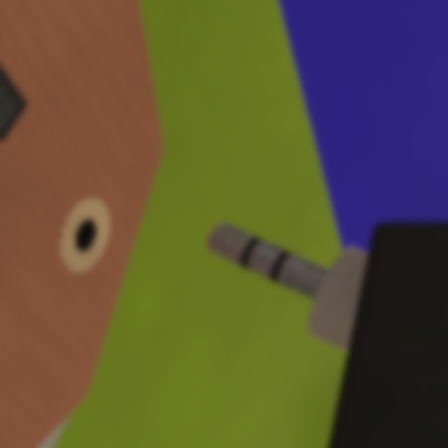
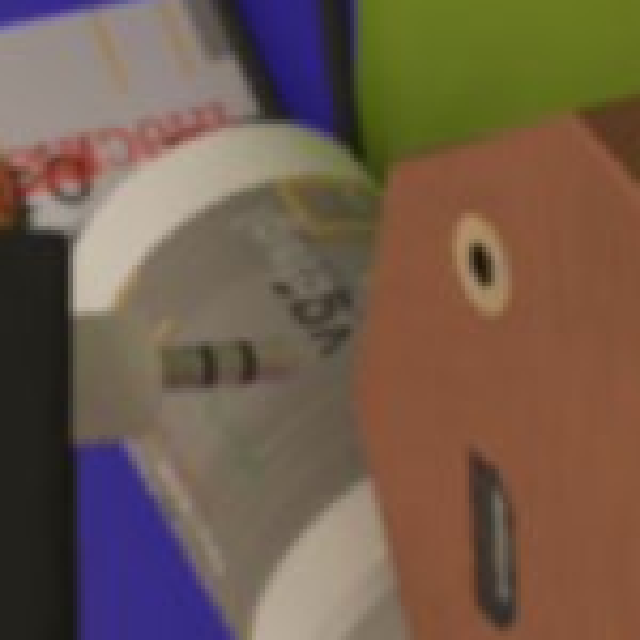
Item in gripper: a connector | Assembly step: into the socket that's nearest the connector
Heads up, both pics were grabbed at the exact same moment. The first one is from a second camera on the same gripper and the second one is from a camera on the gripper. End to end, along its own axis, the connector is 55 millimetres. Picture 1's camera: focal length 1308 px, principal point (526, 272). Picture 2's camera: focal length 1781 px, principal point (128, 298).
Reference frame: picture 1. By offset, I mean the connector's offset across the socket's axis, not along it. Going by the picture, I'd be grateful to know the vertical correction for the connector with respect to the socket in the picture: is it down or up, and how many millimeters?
Down, 3.5 mm
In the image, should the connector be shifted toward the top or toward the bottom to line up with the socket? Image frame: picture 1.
Toward the bottom
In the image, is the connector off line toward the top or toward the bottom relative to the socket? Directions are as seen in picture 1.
Toward the top
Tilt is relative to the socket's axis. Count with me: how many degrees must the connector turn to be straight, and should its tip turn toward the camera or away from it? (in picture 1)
9 degrees, away from the camera.
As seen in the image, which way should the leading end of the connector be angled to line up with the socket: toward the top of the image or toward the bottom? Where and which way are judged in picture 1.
bottom
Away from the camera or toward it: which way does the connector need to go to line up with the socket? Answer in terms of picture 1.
away
